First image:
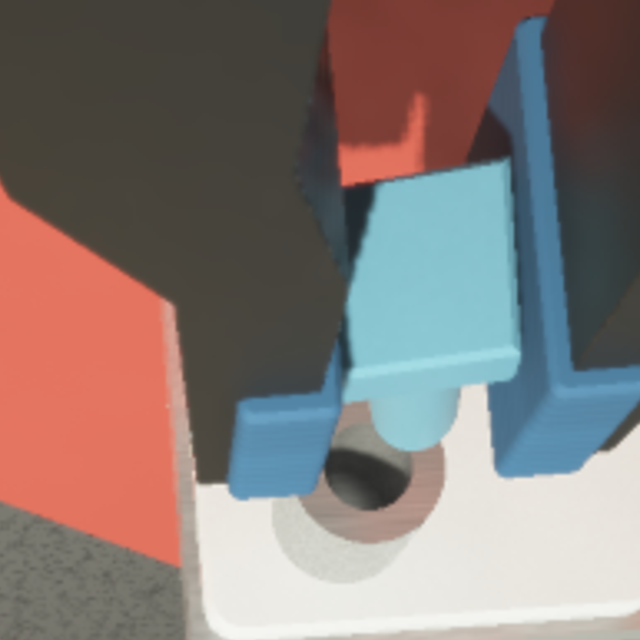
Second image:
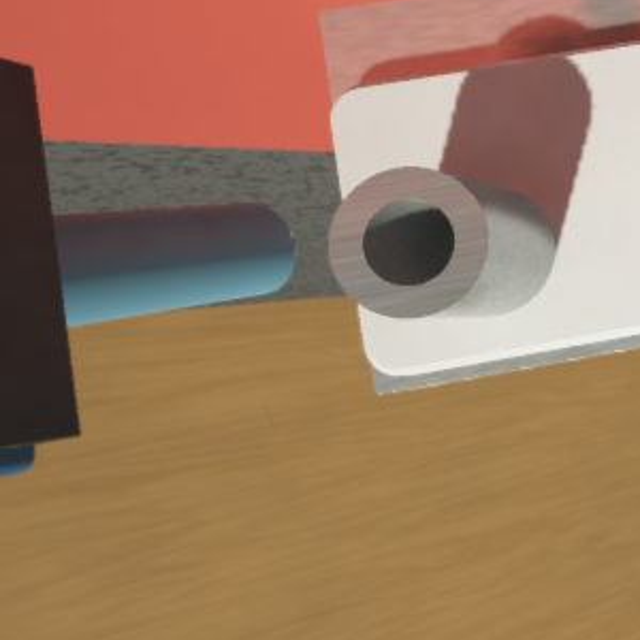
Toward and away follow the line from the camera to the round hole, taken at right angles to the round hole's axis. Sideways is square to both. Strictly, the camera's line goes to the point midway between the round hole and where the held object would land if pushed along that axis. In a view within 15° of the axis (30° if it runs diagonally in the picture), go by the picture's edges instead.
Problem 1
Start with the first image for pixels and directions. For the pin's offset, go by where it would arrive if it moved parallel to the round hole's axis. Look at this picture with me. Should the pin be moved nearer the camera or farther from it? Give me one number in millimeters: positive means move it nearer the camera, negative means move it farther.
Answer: -1.6 mm

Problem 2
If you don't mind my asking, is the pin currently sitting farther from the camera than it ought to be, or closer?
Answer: closer

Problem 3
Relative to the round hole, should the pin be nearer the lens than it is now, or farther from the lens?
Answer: Farther

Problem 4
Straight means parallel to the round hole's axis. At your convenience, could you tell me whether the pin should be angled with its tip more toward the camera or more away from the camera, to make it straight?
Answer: Toward

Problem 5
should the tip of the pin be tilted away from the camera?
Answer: no

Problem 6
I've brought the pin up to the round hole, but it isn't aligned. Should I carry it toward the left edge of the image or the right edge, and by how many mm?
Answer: The left edge, 1.1 mm

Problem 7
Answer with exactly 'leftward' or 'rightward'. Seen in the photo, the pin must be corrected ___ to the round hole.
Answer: leftward

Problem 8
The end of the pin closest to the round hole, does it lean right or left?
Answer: It leans right.

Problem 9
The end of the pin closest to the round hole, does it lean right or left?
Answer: It leans right.
